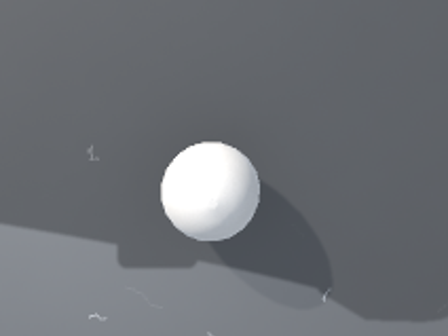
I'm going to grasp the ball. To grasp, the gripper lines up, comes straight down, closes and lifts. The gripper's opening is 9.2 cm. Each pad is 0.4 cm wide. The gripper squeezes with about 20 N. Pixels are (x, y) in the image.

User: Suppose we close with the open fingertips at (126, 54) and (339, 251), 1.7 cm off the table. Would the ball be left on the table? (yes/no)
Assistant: yes
